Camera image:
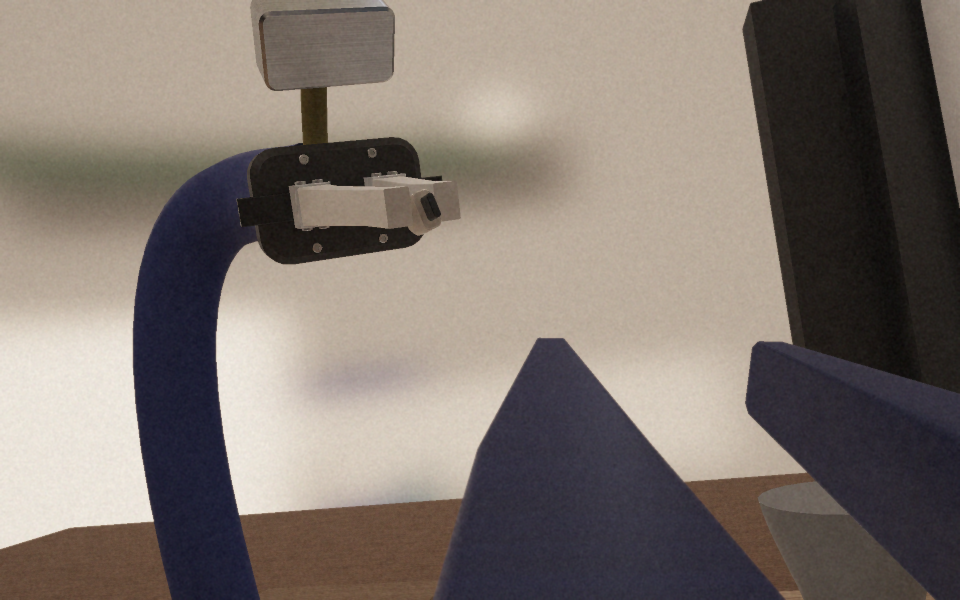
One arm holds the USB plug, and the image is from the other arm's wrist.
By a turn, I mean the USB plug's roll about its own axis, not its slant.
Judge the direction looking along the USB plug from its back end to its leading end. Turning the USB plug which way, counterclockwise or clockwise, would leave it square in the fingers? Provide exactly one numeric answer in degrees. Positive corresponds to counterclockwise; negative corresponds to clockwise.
13

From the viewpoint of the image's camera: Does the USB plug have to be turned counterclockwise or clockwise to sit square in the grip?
Clockwise

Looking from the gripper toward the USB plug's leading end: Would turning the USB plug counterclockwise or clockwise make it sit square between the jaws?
Counterclockwise
